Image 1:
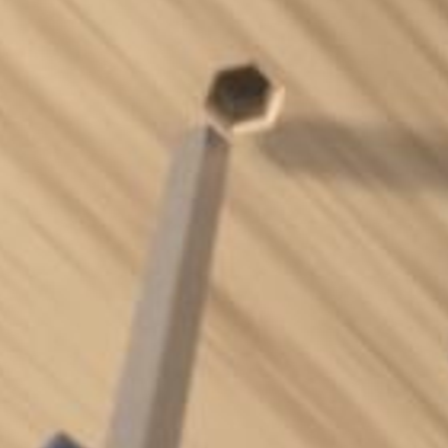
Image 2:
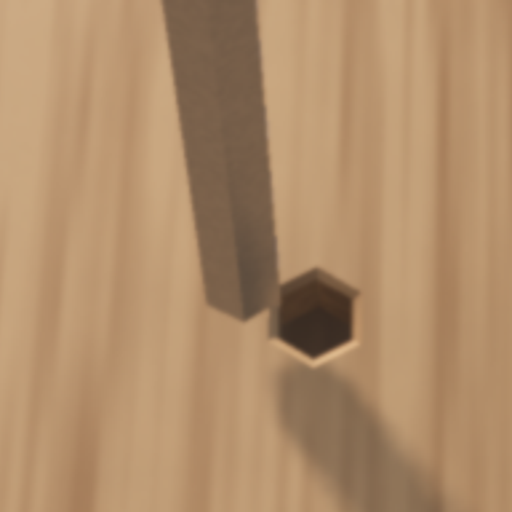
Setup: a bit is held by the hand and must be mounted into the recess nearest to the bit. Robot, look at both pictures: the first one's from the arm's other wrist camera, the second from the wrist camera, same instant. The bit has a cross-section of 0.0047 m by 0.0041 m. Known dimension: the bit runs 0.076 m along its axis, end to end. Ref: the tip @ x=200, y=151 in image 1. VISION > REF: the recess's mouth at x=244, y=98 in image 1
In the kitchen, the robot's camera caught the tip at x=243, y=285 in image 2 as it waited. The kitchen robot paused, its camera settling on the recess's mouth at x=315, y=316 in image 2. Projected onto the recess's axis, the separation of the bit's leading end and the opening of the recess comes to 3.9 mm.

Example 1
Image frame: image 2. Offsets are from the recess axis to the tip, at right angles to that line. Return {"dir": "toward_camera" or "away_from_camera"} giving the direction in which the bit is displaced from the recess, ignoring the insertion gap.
{"dir": "away_from_camera"}
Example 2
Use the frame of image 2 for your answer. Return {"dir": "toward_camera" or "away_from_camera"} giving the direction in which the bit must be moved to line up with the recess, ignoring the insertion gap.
{"dir": "toward_camera"}
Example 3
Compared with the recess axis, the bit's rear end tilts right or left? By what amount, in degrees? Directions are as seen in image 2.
right, 1°
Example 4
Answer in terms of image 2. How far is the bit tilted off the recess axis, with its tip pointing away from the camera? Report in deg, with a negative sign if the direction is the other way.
-5
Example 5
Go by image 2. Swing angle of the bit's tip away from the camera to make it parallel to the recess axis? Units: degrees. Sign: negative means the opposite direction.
5
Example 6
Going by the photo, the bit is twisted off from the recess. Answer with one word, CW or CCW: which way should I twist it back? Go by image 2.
CW
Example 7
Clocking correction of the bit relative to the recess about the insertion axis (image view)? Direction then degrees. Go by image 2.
CW 5 deg
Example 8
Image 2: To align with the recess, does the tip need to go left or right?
right
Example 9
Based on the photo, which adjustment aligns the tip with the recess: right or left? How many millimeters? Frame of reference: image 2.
right, 3.8 mm
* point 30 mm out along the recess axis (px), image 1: x=240, y=297
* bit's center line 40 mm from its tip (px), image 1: x=147, y=413
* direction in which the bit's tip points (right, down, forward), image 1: [0.13, -0.49, 0.86]
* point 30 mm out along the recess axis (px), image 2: x=296, y=84
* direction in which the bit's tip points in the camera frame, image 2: [0.09, 0.49, 0.86]
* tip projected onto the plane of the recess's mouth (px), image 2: x=246, y=310
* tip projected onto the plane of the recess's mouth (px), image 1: x=202, y=129
